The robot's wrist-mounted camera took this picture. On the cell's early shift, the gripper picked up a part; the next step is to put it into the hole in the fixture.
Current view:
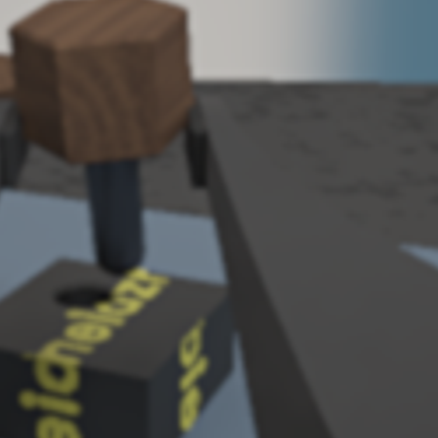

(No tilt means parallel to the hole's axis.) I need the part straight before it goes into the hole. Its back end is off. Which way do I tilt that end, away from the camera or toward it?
Away from the camera.
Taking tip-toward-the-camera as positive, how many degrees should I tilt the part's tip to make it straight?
9.3 degrees
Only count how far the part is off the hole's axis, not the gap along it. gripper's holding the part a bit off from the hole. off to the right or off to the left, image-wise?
to the right
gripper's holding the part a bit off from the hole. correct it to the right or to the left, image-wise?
to the left
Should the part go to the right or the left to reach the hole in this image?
The left
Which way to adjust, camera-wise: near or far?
Far.
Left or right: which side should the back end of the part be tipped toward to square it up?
Right
